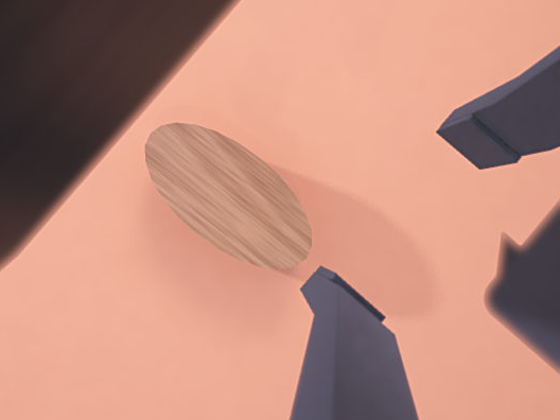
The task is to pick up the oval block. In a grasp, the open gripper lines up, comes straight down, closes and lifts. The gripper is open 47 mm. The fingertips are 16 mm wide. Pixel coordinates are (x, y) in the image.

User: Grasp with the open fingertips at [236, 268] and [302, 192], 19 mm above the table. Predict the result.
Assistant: It's held firmly, and lifts cleanly.
